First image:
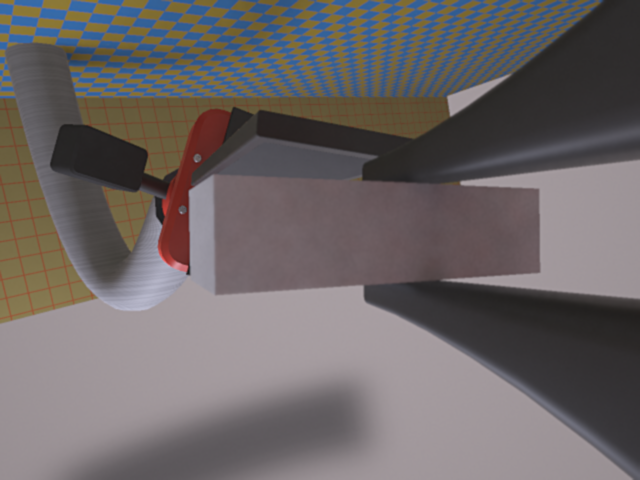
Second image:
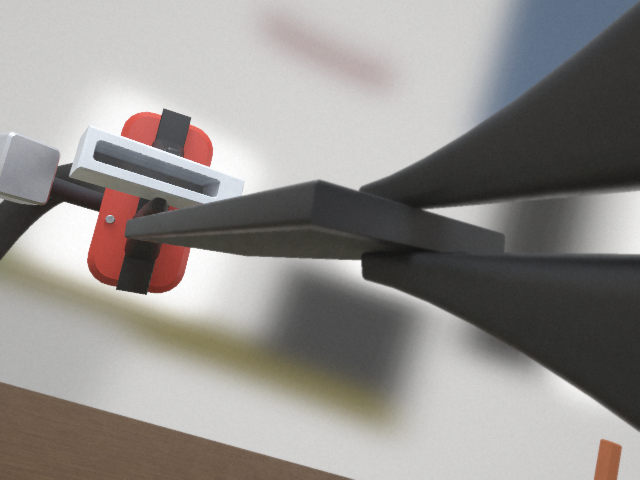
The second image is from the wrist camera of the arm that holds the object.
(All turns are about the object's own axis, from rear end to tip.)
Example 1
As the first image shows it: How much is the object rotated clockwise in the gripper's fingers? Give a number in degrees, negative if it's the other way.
-11.3
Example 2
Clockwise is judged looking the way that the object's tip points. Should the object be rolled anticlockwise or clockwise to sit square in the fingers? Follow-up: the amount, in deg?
11.3° anticlockwise
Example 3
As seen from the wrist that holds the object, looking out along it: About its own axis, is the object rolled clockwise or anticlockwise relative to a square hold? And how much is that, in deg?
11.3° clockwise
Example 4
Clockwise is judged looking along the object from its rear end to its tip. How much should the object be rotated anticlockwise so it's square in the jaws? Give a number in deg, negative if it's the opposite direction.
11.3
